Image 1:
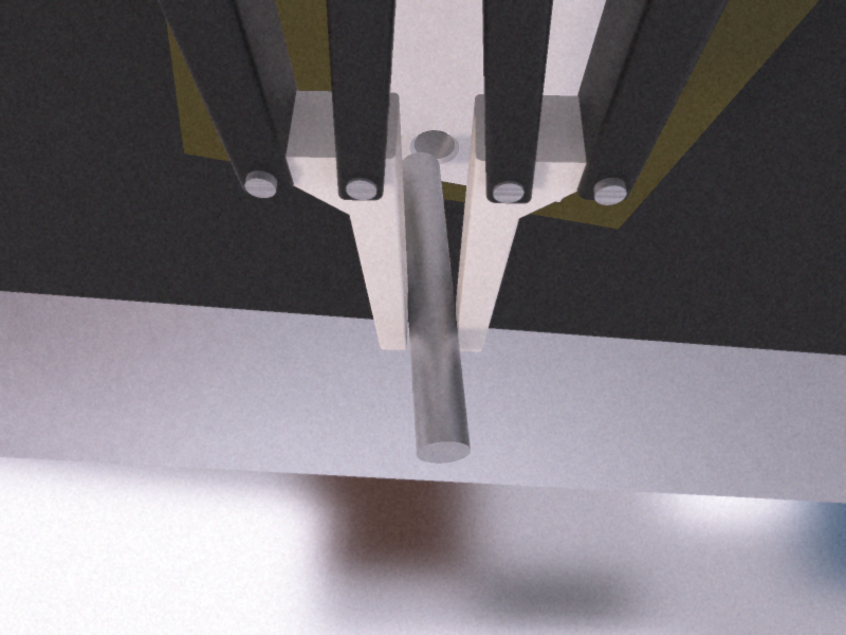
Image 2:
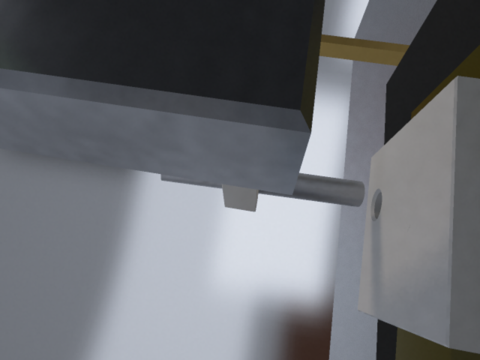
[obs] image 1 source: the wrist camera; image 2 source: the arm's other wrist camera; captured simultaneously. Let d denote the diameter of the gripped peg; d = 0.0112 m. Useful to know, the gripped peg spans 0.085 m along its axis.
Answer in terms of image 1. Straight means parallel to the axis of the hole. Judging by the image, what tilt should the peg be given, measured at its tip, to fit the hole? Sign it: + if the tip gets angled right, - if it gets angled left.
5°
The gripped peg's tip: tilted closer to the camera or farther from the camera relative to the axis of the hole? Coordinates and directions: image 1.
farther
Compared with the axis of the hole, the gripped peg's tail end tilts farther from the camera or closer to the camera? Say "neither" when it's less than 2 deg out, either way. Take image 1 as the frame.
closer
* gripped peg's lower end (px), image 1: (419, 167)
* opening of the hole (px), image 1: (434, 148)
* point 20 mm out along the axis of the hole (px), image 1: (433, 204)
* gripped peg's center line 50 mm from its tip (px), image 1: (431, 313)
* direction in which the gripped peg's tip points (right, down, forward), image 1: [-0.06, -0.82, 0.57]
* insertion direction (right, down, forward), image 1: [0.03, -0.88, 0.47]
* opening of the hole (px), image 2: (376, 205)
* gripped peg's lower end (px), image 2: (359, 194)
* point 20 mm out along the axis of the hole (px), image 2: (329, 197)
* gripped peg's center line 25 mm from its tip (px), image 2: (303, 186)
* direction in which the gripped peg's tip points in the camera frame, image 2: [0.99, 0.14, 0.07]
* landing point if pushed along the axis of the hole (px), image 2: (376, 196)
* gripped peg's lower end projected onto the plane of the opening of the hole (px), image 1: (420, 148)
